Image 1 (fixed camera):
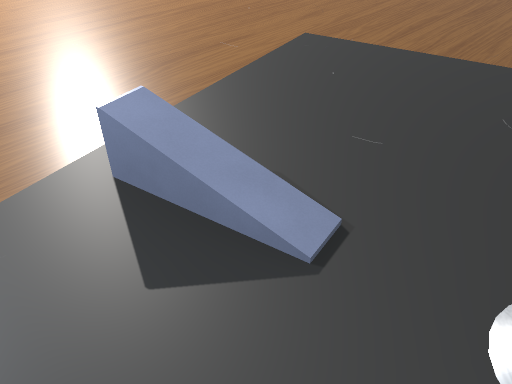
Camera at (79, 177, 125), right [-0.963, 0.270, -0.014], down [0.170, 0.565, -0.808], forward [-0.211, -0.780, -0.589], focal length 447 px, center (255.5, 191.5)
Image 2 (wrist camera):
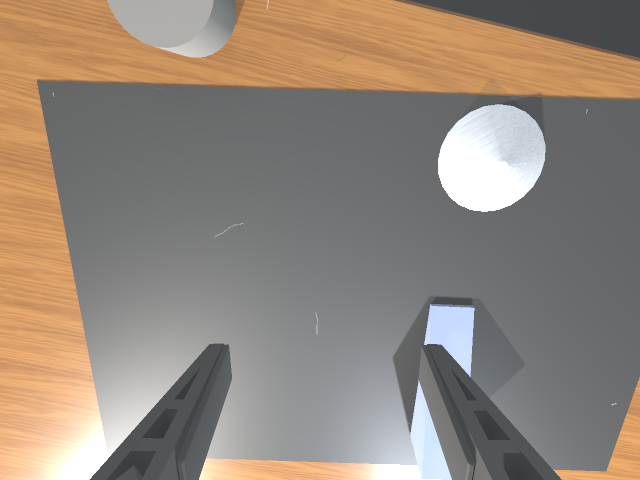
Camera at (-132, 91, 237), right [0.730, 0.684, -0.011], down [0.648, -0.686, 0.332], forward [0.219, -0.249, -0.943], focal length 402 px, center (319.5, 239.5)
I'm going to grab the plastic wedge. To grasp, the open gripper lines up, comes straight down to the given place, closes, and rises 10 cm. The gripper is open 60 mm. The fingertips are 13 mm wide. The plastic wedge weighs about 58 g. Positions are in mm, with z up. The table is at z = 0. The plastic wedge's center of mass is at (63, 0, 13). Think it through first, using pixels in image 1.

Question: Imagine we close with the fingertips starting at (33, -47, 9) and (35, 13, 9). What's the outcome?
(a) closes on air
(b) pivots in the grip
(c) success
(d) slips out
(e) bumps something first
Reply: Open fingertips: (229, 119) and (253, 177)
Their height above the table: 9 mm
Way in: a finger hits the plastic wedge at (240, 162).
Answer: e
